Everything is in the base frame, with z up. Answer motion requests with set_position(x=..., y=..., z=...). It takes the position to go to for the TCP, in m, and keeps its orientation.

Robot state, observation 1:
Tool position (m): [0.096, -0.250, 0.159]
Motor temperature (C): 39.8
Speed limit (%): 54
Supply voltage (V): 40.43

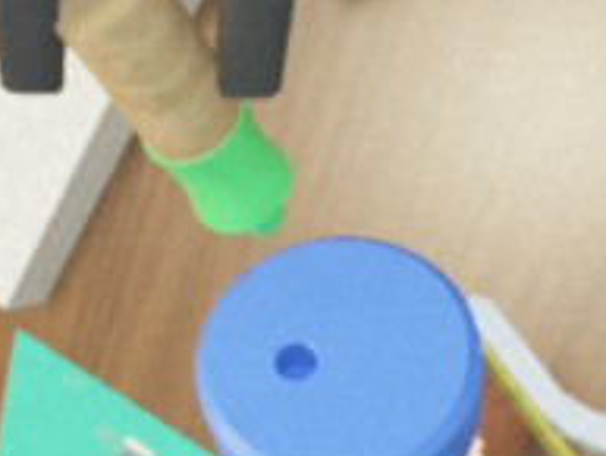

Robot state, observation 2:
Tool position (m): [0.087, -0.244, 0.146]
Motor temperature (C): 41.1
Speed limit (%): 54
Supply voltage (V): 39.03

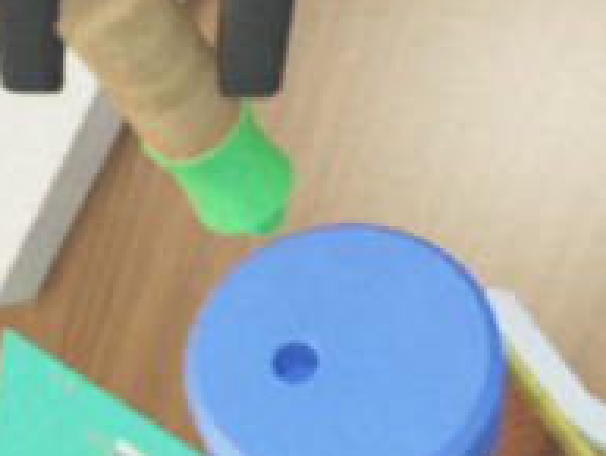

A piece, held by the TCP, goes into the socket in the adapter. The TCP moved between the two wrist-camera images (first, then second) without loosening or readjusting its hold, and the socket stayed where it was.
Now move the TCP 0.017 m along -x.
set_position(x=0.070, y=-0.244, z=0.146)
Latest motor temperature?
41.1 C
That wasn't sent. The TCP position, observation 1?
[0.096, -0.250, 0.159]
